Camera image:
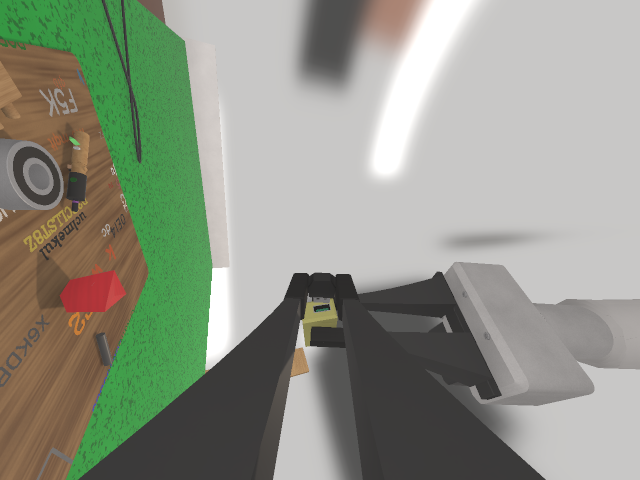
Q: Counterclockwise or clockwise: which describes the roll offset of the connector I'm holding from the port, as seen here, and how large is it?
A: Clockwise, 11.3°.

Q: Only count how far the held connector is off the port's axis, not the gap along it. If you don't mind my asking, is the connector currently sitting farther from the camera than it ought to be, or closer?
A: farther
